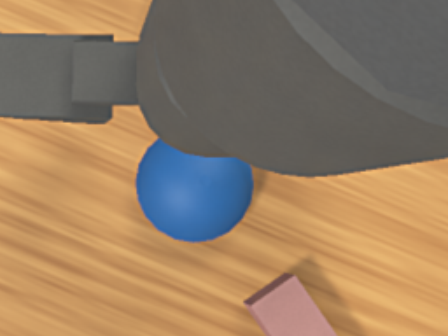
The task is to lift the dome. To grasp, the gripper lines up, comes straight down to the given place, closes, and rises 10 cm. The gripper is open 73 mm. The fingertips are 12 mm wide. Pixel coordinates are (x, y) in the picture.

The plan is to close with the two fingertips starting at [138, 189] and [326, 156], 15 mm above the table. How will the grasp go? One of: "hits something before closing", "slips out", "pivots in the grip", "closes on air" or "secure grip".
slips out
